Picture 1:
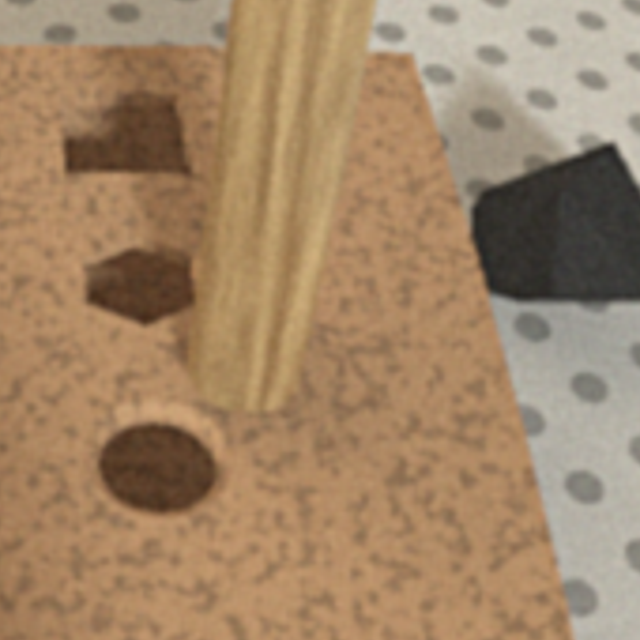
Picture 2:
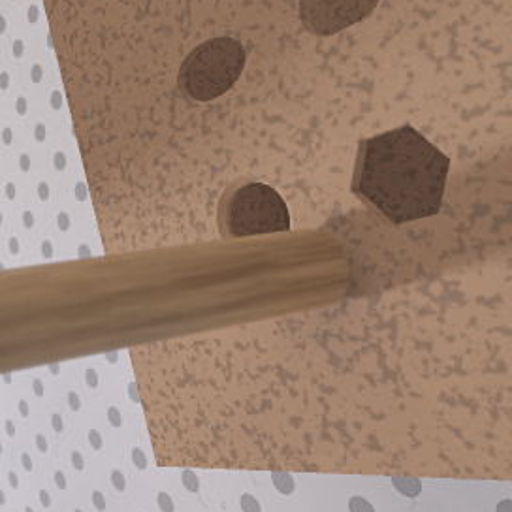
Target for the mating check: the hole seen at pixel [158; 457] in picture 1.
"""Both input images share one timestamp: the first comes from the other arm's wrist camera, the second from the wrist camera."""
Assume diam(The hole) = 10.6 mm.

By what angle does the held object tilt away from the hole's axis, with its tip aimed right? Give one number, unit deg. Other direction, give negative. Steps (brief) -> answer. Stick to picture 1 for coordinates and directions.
Tip at [243, 373]
30 mm back along its center line: [286, 116]
If it were straight, that would be at [287, 117]
The difference has a component of 1.4 px left
At about 13.27 px/mm, that's 1.4 / 13.27 = 0.1 mm
Its rear end leans asin(0.1 / 30) = 0° that way
Final answer: 0
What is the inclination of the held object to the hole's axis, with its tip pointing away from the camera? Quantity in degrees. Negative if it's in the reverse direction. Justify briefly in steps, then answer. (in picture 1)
Tip at [243, 373]
30 mm back along its center line: [286, 116]
If it were straight, that would be at [287, 117]
The difference has a component of 0.7 px away from the camera
At about 8.33 px/mm, that's 0.7 / 8.33 = 0.1 mm
Its rear end leans asin(0.1 / 30) = 0° that way
Final answer: 0
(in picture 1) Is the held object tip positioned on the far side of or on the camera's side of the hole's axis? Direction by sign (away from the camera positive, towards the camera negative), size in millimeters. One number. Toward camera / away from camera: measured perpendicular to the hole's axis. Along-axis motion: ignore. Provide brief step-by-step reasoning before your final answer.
Picture 1: tip at [243, 373], hole at [158, 457]
Picture 2: tip at [314, 267], hole at [252, 220]
Let g be the gap along the axis, d the offset away from picture 1's camera, and s the offset to the right in picture 1
s ≈ 6.2 mm
In picture 1 it looks 8.5 mm out along the axis: 0.61 g + 0.79 d - 0.03 s = 8.5
In picture 2 it looks -6.3 mm out along the axis: 0.65 g - 0.76 d + 0.06 s = -6.3
Solving: g = 1.4 mm, d = 9.9 mm
Final answer: 9.9
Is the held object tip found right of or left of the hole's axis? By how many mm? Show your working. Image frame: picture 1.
Tip at [243, 373], hole at [158, 457]
Gap along the axis ≈ 1.4 mm
Pushed straight in, it lands at [241, 383]
Its miss has a component of 69.5 px right
Scale that way ≈ 11.3 px/mm
Offset = 69.5 / 11.3 = 6.2 mm
Final answer: 6.2 mm right
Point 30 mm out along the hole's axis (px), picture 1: [190, 205]
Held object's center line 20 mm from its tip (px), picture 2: [200, 286]
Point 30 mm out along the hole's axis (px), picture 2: [81, 242]
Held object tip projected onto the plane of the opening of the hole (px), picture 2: [321, 266]
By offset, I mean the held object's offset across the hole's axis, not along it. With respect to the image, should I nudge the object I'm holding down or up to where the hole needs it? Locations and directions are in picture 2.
up
